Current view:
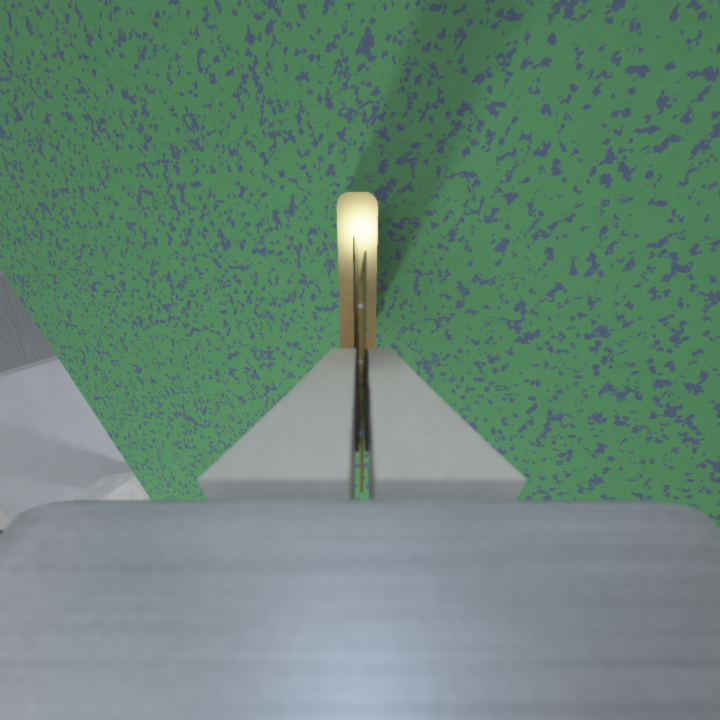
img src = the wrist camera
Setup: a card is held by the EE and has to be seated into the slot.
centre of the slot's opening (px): (356, 296)
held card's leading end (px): (365, 310)
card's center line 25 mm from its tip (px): (364, 325)
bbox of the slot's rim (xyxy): [352, 236, 358, 349]
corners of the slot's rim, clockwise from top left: (352, 236), (358, 236), (358, 349), (354, 349)
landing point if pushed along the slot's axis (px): (365, 307)
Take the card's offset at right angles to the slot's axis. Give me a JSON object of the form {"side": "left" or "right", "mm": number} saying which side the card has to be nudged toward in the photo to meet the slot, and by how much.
{"side": "left", "mm": 5}
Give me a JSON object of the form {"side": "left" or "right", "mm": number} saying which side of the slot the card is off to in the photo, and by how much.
{"side": "right", "mm": 5}
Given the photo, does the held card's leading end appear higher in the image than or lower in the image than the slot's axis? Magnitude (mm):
5 mm lower
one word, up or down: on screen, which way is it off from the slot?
down
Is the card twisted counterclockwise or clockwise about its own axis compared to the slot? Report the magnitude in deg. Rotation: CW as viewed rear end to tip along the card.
0°
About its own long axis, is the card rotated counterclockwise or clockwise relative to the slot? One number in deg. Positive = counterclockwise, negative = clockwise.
0
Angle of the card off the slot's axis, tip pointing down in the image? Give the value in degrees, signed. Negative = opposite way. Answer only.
0
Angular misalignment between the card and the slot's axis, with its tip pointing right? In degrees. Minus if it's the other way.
1
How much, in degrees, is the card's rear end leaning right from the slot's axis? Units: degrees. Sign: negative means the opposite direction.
-1
